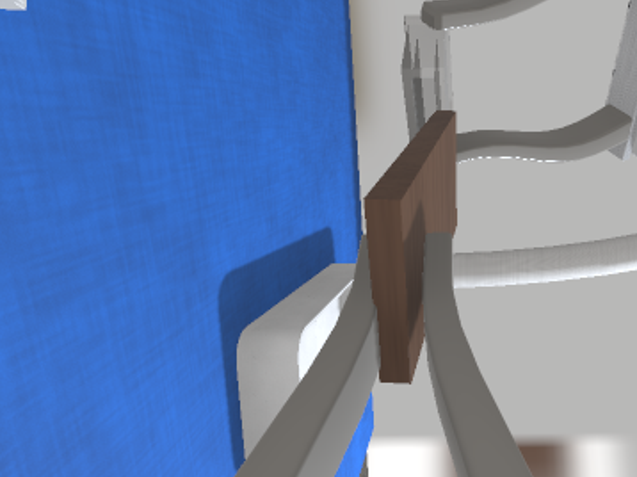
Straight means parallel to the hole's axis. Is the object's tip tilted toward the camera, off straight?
No.
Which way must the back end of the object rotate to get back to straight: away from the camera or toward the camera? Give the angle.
Away from the camera, 18°
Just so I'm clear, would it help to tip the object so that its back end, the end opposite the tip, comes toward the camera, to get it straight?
No
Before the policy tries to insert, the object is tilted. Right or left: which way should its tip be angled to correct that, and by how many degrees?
Left, 8 degrees
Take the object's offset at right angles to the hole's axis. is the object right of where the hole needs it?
yes
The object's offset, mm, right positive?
7.2 mm
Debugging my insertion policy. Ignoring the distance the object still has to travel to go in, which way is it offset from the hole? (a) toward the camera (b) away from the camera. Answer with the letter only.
b
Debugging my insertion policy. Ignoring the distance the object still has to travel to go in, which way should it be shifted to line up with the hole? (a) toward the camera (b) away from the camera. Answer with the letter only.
a
